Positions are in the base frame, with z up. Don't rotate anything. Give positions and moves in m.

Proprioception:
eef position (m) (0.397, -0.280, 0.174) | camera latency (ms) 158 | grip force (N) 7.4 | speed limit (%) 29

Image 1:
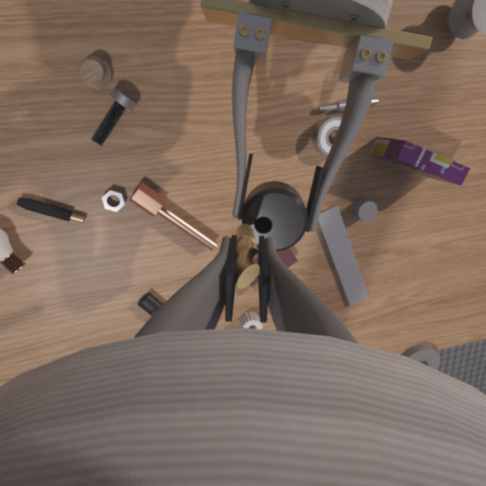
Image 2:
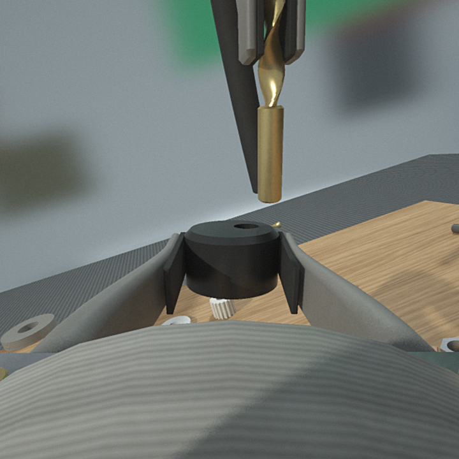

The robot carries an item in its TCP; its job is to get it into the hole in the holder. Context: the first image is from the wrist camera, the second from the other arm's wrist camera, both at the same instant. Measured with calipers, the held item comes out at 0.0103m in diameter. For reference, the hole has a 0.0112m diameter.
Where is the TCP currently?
(0.397, -0.280, 0.174)
